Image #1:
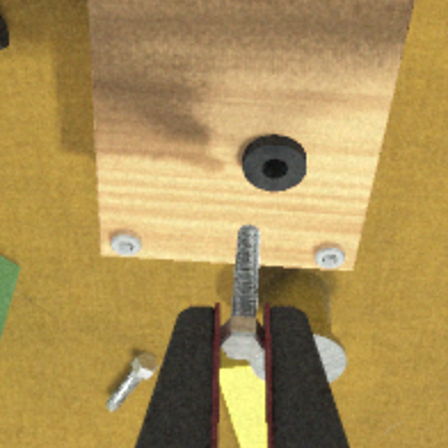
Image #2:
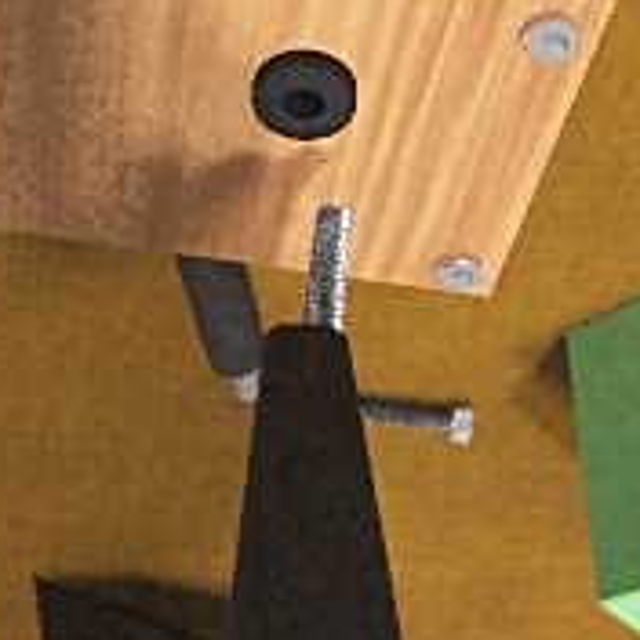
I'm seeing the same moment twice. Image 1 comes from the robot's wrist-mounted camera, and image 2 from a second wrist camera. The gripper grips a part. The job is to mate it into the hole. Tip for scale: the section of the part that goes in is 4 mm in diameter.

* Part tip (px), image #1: (249, 232)
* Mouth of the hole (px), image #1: (274, 168)
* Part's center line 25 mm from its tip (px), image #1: (241, 346)
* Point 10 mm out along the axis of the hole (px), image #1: (275, 208)
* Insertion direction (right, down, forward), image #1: [0.02, -0.64, 0.77]
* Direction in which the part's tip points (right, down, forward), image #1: [0.05, -0.59, 0.81]
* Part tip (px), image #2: (334, 213)
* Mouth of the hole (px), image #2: (303, 104)
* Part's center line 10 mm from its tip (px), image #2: (325, 289)
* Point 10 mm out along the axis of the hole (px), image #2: (300, 170)
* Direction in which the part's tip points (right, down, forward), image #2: [0.11, -0.69, 0.71]
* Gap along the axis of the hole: 11.7 mm
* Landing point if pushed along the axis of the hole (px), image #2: (337, 135)
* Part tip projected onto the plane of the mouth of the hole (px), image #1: (249, 185)
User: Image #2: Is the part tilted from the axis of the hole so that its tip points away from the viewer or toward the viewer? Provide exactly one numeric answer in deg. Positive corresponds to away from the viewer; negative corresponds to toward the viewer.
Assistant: -1.5
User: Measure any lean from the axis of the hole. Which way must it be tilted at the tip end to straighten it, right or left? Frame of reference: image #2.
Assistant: left
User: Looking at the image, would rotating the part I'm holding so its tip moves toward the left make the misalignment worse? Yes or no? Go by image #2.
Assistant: No
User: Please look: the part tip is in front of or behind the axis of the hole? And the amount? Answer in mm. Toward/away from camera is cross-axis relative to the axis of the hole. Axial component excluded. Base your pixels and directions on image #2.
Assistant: Behind, 4.7 mm
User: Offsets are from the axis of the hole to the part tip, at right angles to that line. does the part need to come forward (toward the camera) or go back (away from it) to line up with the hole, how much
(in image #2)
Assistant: forward, 4.7 mm
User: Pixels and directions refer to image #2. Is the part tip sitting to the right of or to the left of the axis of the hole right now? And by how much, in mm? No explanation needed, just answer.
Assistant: Right, 3.9 mm
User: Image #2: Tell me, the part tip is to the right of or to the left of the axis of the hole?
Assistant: Right
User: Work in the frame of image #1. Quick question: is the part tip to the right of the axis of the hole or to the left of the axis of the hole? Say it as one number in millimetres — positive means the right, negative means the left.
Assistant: -4.5
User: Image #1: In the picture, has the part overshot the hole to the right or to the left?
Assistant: It has overshot to the left.
